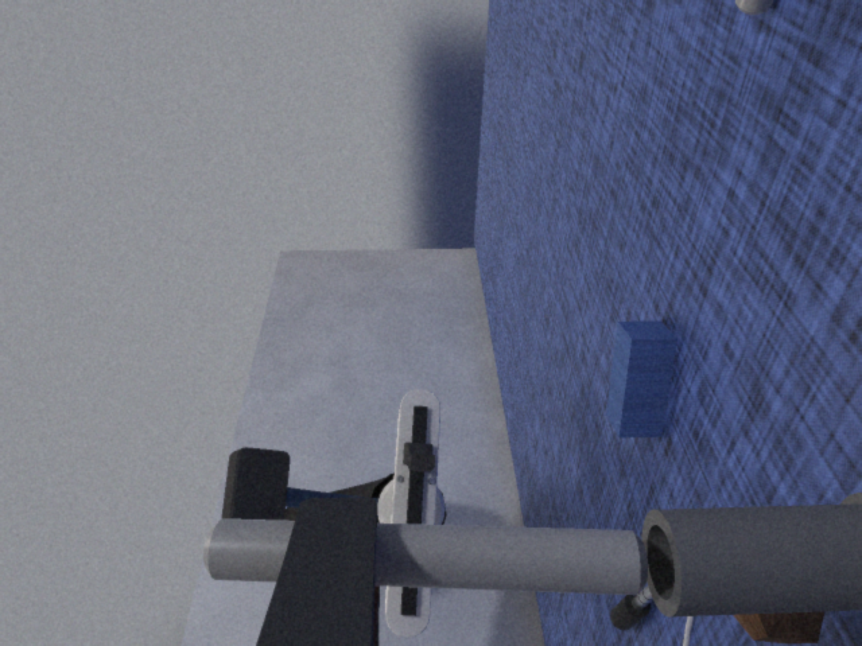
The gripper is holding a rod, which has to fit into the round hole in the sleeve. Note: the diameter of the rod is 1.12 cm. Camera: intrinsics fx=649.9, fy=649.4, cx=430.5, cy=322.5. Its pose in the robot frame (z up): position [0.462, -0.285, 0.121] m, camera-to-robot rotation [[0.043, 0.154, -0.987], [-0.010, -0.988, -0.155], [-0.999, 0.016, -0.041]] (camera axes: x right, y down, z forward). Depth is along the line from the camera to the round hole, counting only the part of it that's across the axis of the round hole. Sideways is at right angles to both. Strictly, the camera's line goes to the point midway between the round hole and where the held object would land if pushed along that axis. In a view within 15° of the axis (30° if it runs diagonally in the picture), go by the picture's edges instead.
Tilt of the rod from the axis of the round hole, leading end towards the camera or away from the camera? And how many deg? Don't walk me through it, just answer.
6° towards

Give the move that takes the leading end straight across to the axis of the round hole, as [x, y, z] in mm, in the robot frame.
[0.6, 0.4, 0.0]

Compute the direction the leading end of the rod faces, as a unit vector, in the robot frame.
[0.12, 0.00, -0.99]

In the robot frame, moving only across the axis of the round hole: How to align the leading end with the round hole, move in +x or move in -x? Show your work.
Move down in the image ≈ 0.0 mm, along [0.50, -0.87, 0.00]
Move away from the camera ≈ -0.7 mm, along [-0.87, -0.50, 0.00]
x: 0.0 × 0.5 + -0.7 × -0.87 = 0.6 mm
Final answer: +x

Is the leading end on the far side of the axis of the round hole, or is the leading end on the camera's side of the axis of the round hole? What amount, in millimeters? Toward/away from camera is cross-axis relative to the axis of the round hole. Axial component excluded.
0.7 mm to the far side

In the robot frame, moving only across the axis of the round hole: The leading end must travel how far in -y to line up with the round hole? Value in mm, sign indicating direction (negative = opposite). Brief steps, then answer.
Move down in the image ≈ 0.0 mm, along [0.50, -0.87, 0.00]
Move away from the camera ≈ -0.7 mm, along [-0.87, -0.50, 0.00]
y: 0.0 × -0.87 + -0.7 × -0.5 = 0.4 mm
Final answer: -0.4

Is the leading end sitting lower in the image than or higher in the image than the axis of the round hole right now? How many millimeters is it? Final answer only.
0.0 mm
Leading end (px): [642, 562]
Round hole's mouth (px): [660, 561]
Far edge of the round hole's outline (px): [647, 562]
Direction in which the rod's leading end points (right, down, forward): [1.00, 0.00, -0.08]
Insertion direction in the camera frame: [1.00, -0.02, 0.04]
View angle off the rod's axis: 77°
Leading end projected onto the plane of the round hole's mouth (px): [658, 561]
